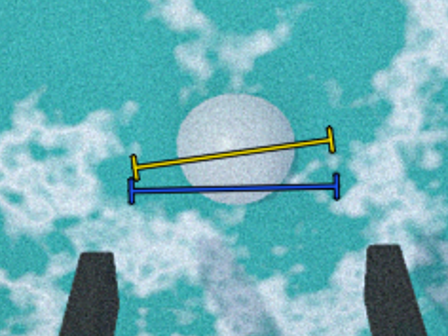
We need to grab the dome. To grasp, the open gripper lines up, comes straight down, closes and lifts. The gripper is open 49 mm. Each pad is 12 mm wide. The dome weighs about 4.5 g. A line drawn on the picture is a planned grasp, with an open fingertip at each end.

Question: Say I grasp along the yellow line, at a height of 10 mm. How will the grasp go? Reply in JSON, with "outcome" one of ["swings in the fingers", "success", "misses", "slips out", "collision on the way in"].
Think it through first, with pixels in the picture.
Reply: Open fingertips: [135, 167] and [331, 140]
Way in: clear.
The fingers overlap it by 5 mm from their tips.
They meet a corner or a slope.
That's too steep for friction to hold.
Answer: {"outcome": "slips out"}
